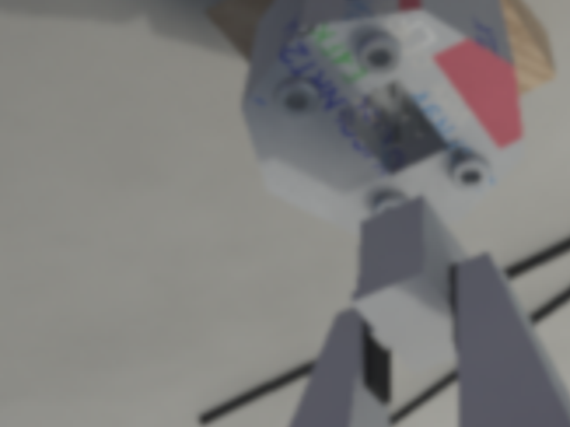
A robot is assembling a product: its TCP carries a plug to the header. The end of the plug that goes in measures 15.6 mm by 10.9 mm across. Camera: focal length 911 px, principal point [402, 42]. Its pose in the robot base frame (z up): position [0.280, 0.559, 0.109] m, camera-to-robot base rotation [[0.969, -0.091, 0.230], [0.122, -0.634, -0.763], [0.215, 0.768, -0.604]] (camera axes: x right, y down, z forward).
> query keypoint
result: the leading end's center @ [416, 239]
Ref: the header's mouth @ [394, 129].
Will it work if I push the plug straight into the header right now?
No. Shift the plug 3 mm to the left and 12 mm nearer to the camera. Then slide it straight in.
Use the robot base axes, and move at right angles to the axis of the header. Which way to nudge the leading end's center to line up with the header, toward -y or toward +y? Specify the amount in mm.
11 mm +y
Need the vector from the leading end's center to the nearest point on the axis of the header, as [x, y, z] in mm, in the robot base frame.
[-3.7, 11.3, -4.5]
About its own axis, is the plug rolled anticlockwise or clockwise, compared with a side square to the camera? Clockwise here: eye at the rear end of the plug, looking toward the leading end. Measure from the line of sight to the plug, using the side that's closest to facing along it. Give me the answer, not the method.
anticlockwise
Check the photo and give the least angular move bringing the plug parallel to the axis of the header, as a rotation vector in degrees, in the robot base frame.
[1, 1, 0]
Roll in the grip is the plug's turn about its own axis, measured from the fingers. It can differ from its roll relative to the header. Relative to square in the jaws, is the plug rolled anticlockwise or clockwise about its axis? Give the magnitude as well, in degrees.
0 degrees
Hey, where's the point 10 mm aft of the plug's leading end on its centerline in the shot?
[417, 287]
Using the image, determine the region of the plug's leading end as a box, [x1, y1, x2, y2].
[360, 192, 471, 282]
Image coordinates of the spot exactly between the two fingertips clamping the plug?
[419, 290]
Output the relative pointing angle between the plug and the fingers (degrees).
0
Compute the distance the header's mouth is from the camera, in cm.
14.6 cm
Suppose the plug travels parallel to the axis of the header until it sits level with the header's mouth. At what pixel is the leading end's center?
[414, 187]
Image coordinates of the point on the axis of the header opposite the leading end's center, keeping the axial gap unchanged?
[395, 179]
